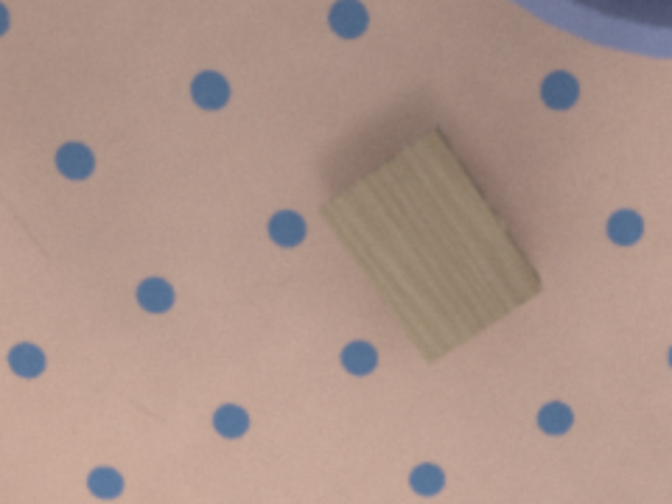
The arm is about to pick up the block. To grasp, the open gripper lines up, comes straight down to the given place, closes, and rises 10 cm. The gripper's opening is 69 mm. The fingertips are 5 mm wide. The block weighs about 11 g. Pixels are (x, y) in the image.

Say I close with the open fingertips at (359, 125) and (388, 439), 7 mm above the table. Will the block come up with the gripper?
No
